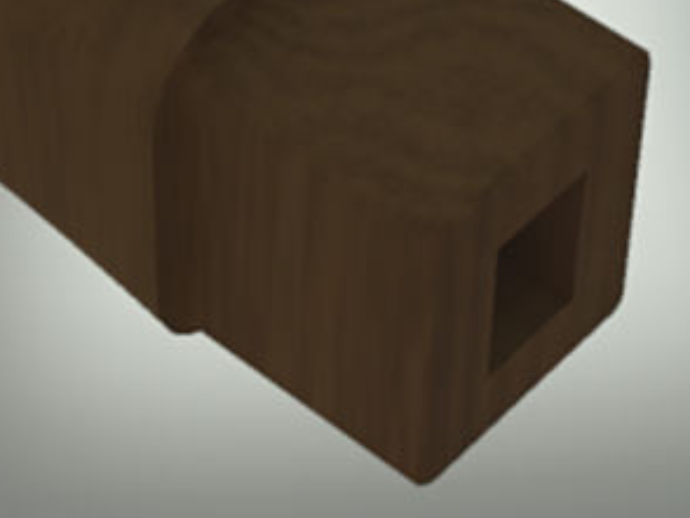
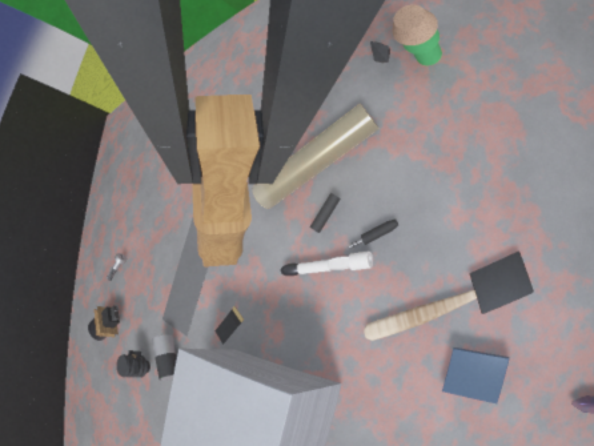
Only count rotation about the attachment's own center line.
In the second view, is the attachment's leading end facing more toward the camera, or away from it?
away

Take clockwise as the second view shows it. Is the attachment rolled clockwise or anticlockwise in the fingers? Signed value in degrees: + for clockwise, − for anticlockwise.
-4.4

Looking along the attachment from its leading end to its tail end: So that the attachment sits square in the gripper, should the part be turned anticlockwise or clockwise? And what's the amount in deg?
4.4° anticlockwise

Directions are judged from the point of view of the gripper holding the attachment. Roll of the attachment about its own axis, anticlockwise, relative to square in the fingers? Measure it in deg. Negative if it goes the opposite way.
+4.4

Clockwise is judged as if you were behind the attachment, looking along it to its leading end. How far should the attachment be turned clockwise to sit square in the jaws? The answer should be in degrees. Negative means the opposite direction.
+4.4
